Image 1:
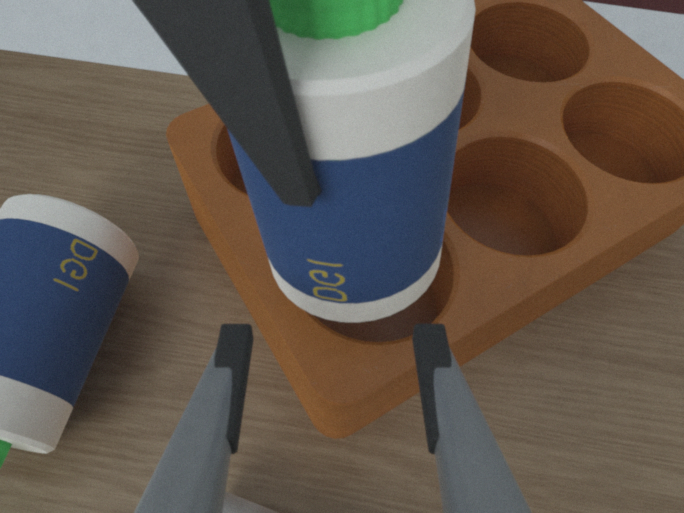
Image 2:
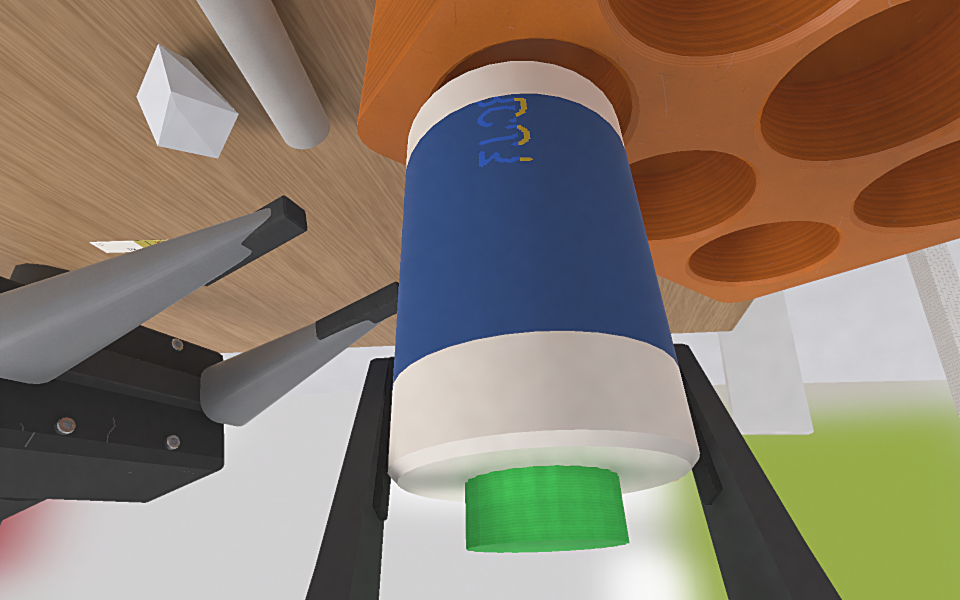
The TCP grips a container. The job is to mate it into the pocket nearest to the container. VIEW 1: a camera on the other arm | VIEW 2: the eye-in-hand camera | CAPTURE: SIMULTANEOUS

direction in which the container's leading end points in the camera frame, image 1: [0.08, 0.58, 0.81]
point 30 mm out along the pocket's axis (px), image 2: [530, 207]

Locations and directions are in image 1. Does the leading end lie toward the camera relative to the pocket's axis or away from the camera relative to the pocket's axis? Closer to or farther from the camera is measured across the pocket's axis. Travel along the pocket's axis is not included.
toward

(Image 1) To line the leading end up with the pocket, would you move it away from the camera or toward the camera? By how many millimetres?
away, 4.2 mm
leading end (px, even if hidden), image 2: [512, 151]

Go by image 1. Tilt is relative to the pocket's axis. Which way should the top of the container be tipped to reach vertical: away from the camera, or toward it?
toward

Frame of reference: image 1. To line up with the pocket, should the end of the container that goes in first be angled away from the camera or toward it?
away
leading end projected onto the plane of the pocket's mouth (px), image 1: [352, 270]
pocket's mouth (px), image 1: [374, 263]
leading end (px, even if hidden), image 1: [354, 250]
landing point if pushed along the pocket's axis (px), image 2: [512, 112]
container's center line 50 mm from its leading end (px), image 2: [524, 295]
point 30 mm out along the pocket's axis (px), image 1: [382, 222]
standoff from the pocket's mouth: 15.1 mm
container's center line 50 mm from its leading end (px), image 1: [346, 149]
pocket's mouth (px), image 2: [529, 128]
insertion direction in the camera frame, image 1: [-0.02, 0.49, 0.87]

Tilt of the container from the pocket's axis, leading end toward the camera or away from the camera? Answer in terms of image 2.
away

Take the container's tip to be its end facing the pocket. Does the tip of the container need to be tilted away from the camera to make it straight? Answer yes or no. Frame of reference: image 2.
no
